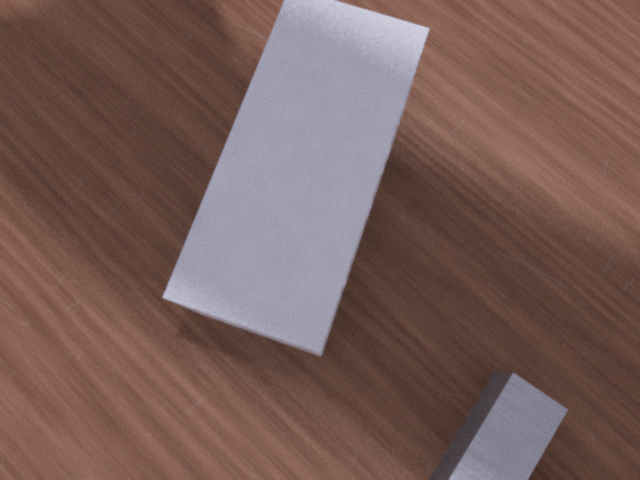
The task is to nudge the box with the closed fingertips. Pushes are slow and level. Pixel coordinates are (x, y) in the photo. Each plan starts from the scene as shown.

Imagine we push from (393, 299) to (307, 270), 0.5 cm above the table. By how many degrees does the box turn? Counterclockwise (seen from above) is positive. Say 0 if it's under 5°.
-24

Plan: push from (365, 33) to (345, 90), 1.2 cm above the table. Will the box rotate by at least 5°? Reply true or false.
false

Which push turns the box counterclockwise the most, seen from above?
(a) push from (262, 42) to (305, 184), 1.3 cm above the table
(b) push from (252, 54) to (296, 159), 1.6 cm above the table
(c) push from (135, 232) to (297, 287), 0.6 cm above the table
(c)

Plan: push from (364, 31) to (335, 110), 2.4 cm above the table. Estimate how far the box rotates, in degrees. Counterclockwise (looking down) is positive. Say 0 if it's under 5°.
0
